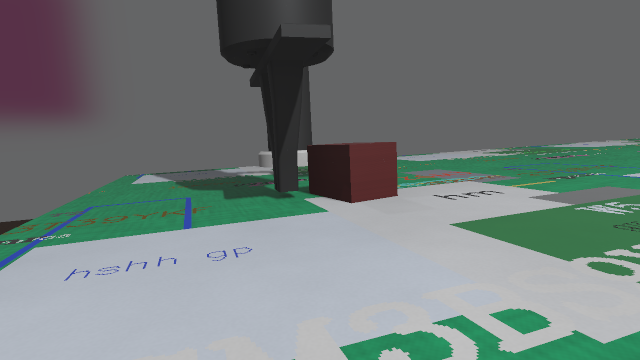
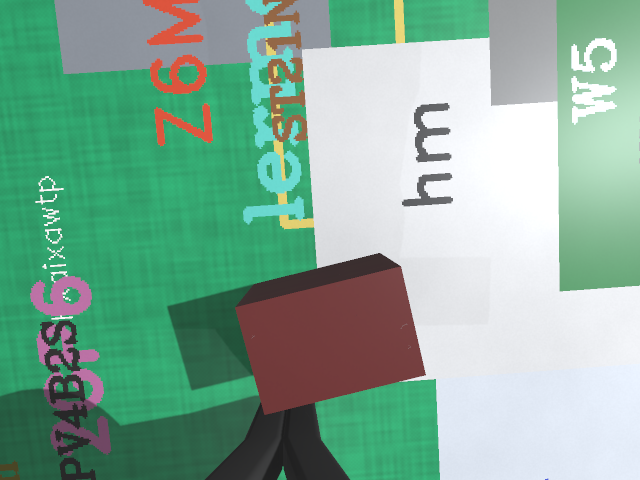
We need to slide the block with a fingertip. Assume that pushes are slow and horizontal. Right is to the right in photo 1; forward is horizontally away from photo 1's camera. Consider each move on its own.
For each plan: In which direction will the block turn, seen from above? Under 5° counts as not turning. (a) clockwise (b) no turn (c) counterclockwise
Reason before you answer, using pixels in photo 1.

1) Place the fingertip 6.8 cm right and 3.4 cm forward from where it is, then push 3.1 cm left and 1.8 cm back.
Center of mass: (350, 169)
Path: (386, 178) to (345, 183)
Looking along the push, its line passes 1.9 cm right of the center of mass.
Pushing on the right turns it counterclockwise.
Answer: c

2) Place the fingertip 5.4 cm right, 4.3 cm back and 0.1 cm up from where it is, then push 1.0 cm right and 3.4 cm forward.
Center of mass: (350, 169)
Path: (387, 195) to (393, 185)
Looking along the push, its line passes 2.5 cm right of the center of mass.
Pushing on the right turns it counterclockwise.
Answer: c
